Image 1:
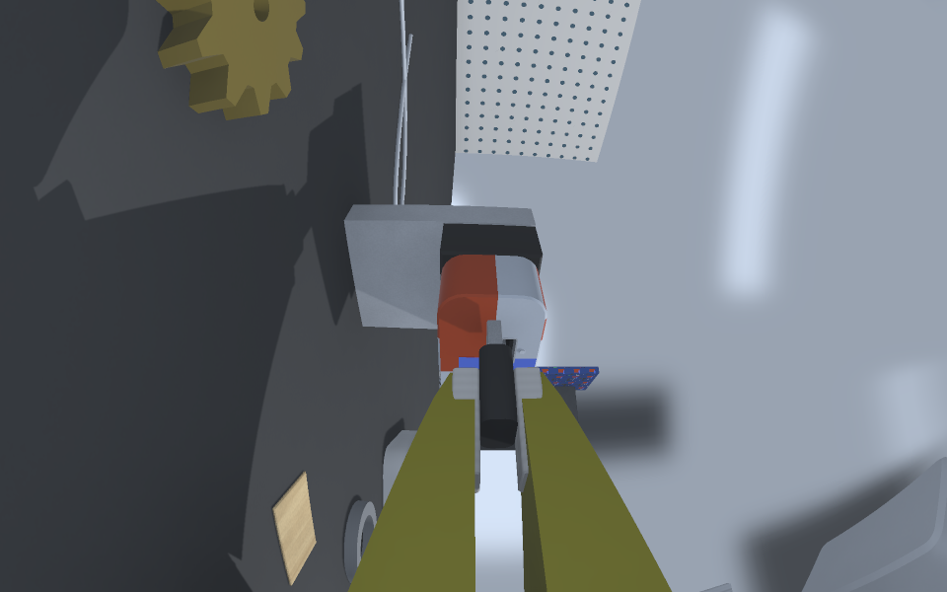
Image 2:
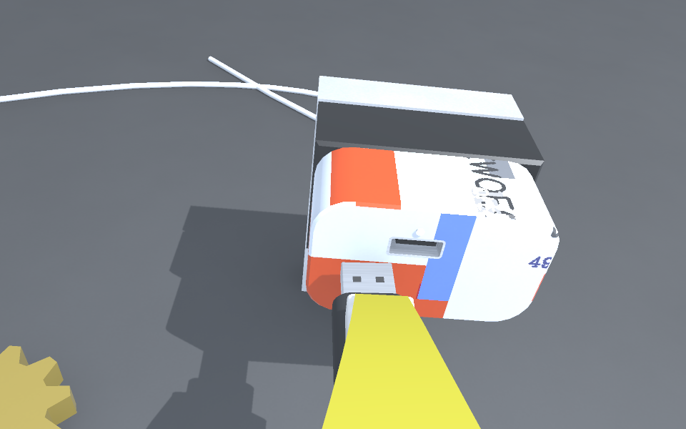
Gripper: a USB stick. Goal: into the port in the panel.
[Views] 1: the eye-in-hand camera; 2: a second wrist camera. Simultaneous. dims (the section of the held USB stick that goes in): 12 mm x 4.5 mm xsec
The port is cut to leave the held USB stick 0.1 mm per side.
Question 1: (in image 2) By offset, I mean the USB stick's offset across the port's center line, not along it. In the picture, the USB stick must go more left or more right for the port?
More right
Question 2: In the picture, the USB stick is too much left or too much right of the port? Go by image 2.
Too much left
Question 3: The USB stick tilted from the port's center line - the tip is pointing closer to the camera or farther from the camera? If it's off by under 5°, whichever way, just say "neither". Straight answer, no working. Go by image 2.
neither
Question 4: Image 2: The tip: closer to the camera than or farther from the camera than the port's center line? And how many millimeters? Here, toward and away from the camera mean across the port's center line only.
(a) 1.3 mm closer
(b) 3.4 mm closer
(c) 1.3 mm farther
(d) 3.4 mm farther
d
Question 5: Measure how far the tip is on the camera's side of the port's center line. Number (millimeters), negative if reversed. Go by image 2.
-3.4
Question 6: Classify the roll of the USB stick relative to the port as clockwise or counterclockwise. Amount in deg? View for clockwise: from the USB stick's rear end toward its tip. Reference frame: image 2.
Counterclockwise, 2.1°
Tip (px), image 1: (493, 332)
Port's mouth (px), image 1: (507, 351)
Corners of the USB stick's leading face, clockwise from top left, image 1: (487, 319), (501, 319), (499, 344), (486, 344)
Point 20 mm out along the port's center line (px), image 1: (511, 396)
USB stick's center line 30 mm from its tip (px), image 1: (497, 409)
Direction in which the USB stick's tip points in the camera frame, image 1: [0.00, -0.66, 0.75]
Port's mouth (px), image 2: (415, 247)
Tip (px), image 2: (365, 268)
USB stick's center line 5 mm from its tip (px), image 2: (367, 284)
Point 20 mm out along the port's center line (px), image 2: (425, 312)
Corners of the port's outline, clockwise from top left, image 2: (391, 238), (443, 242), (439, 257), (388, 253)
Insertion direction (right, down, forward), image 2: [0.00, -0.63, 0.78]
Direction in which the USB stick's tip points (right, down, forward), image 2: [-0.04, -0.63, 0.78]
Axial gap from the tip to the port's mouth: 2.1 mm
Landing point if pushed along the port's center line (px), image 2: (365, 262)
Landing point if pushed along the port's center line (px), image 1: (493, 328)
